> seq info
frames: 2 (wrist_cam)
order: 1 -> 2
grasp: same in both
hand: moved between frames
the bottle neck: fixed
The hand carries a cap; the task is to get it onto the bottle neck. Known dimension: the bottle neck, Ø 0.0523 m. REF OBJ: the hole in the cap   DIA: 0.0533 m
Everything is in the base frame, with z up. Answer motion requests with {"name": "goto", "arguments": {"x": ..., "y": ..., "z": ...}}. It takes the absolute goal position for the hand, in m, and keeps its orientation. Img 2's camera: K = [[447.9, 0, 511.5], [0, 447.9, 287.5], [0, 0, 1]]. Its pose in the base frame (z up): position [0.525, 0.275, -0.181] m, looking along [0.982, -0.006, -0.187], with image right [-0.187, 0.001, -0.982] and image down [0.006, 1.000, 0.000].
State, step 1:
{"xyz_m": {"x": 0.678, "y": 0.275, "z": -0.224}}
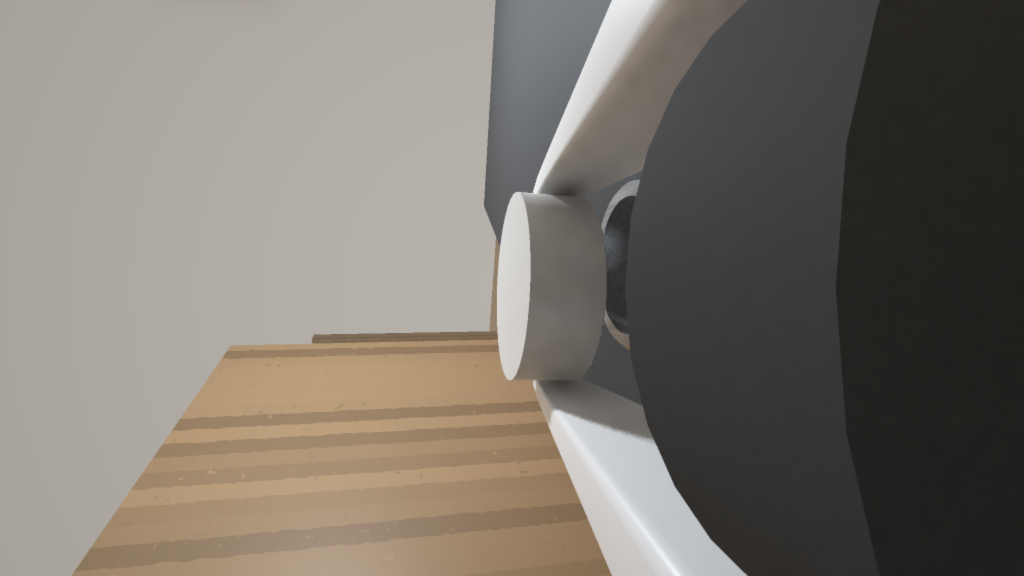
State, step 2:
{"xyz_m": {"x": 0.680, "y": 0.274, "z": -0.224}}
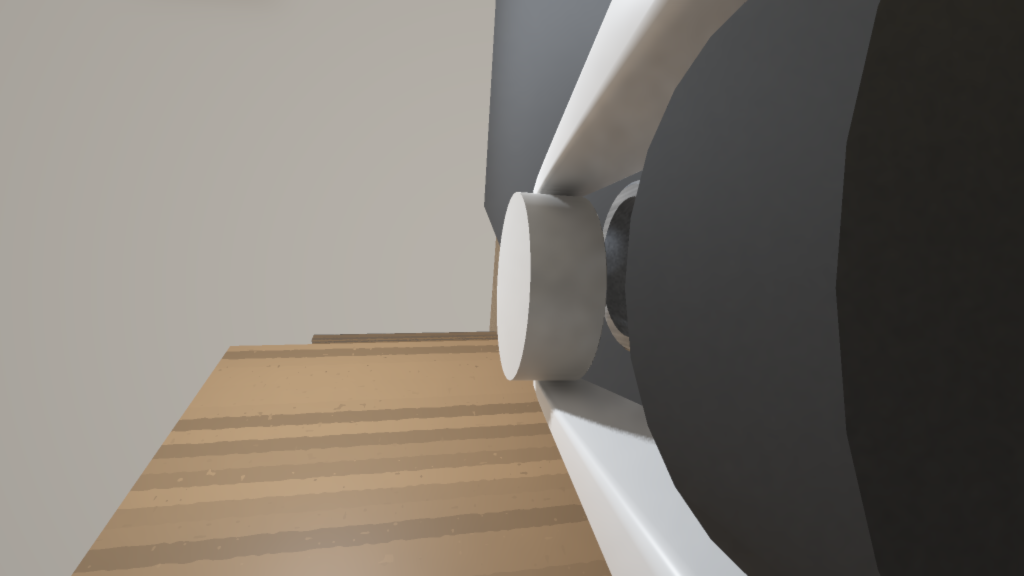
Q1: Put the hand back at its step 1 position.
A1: {"name": "goto", "arguments": {"x": 0.678, "y": 0.275, "z": -0.224}}
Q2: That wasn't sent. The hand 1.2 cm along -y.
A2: {"name": "goto", "arguments": {"x": 0.680, "y": 0.262, "z": -0.224}}
